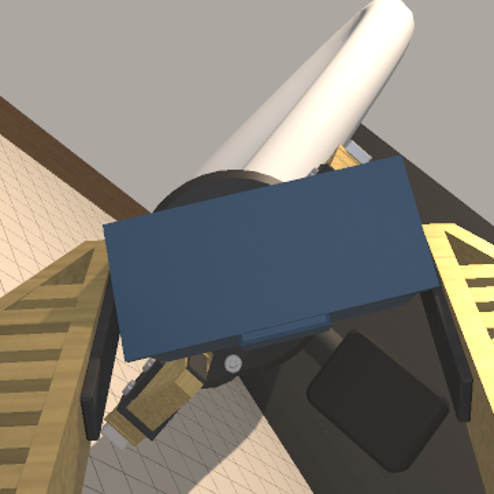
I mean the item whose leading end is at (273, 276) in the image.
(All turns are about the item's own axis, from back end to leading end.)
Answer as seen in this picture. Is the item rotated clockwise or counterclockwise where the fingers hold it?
counterclockwise
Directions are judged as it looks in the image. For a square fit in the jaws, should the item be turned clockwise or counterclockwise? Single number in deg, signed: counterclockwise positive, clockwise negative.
-10.2
